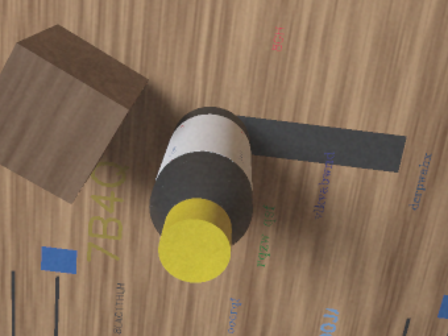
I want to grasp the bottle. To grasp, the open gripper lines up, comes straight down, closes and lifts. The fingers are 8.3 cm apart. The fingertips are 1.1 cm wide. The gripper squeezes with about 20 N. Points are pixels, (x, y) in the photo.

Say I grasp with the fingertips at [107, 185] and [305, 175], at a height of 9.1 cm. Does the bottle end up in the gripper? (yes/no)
no
